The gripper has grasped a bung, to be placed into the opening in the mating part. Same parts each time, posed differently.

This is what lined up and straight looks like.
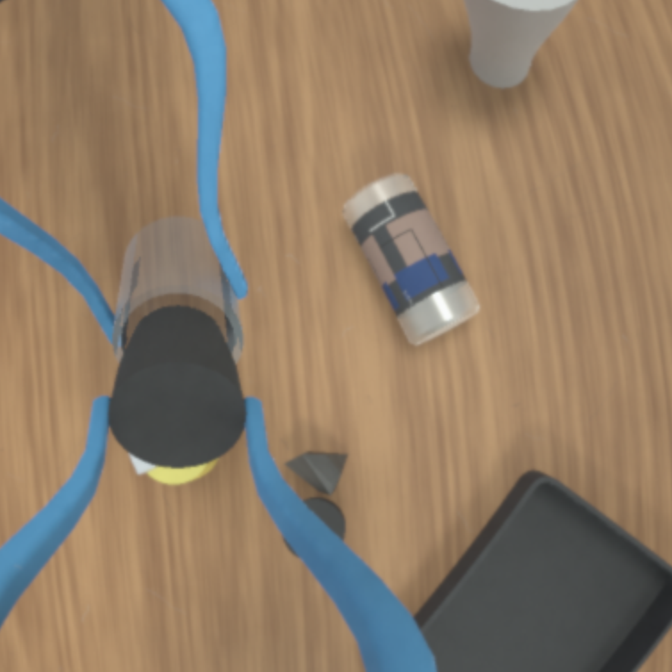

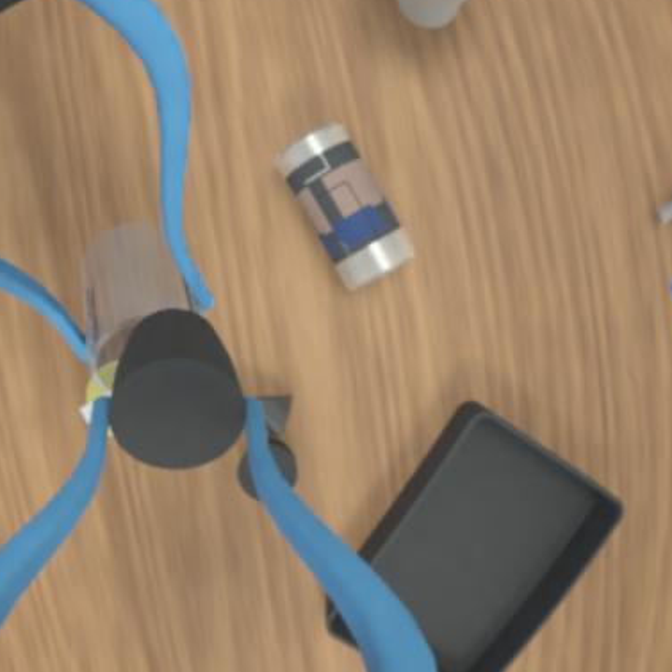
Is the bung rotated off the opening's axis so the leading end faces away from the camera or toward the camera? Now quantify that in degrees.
Away, 13 degrees

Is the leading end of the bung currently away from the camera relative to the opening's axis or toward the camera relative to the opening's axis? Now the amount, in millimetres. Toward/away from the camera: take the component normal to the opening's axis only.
Toward, 6.3 mm

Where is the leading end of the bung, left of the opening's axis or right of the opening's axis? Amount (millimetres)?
Right, 6.3 mm

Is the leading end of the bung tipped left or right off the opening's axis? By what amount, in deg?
Right, 5 degrees
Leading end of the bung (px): (173, 349)
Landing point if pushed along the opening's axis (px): (172, 341)

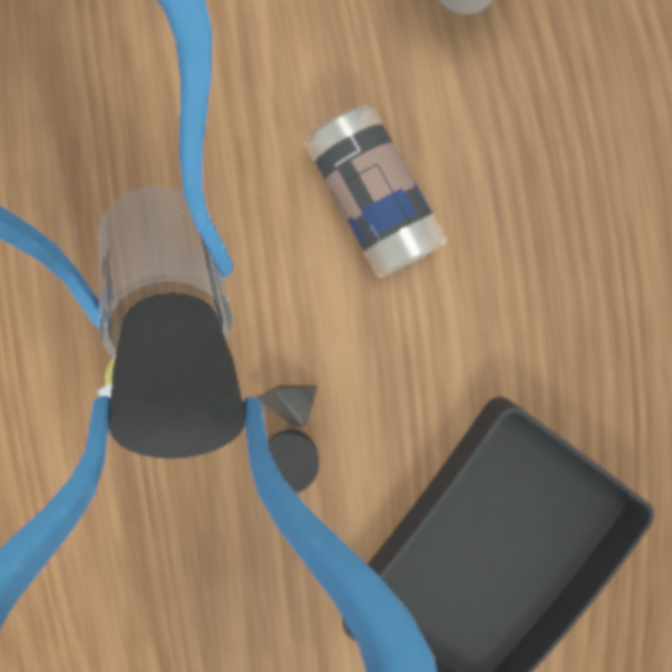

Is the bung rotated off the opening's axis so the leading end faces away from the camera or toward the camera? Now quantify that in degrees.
Toward, 9 degrees

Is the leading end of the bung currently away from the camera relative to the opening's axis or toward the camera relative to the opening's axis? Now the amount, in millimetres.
Toward, 2.7 mm

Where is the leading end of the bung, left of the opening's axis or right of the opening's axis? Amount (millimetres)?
Right, 1.0 mm

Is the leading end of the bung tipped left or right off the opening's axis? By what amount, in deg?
Right, 2 degrees
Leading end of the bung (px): (169, 324)
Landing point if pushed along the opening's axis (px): (169, 319)

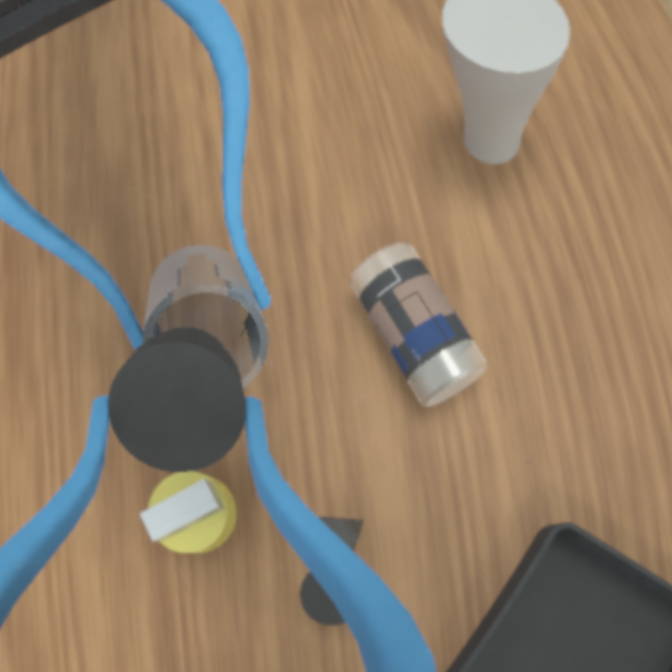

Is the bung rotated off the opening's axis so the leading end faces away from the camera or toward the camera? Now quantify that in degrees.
Away, 7 degrees

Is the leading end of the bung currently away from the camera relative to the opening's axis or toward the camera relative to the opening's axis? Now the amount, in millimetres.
Away, 4.3 mm

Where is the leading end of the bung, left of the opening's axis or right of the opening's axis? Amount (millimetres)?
Left, 5.3 mm

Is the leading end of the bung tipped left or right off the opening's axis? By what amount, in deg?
Right, 4 degrees
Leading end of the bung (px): (186, 370)
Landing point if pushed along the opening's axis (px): (186, 360)

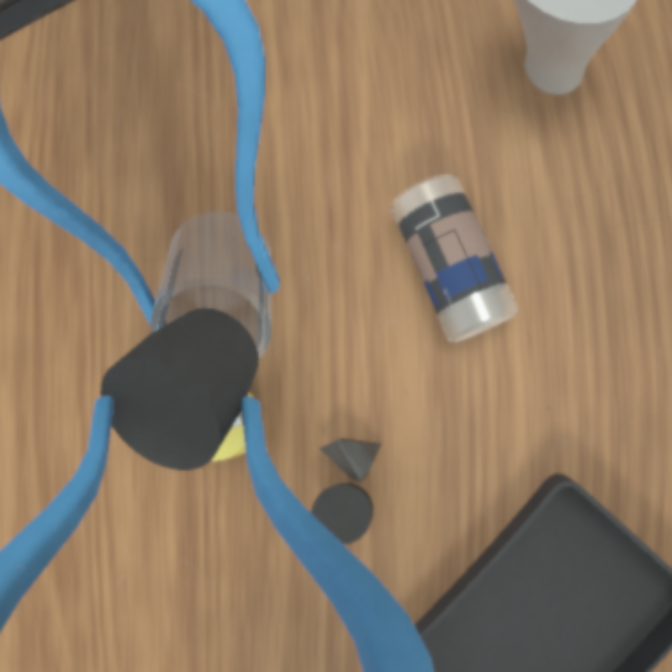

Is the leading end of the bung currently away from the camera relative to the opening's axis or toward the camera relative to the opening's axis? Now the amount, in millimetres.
Toward, 6.7 mm

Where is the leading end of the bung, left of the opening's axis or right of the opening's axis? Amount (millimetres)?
Right, 2.0 mm

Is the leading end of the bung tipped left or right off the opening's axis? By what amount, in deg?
Right, 22 degrees
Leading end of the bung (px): (215, 349)
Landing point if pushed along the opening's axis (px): (220, 310)

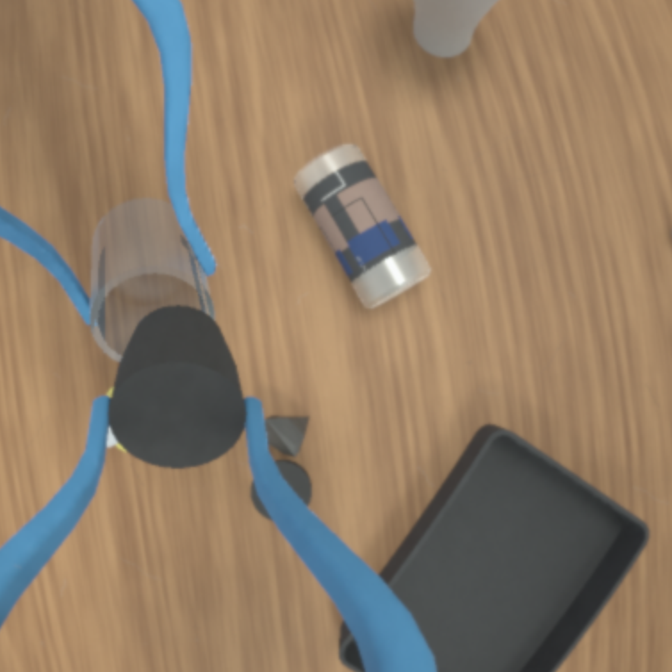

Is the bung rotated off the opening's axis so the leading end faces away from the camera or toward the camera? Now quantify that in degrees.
Away, 3 degrees

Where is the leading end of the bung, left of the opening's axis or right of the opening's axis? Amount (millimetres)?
Right, 5.6 mm

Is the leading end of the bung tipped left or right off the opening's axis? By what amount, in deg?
Right, 5 degrees
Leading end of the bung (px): (177, 345)
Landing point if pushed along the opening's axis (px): (173, 318)
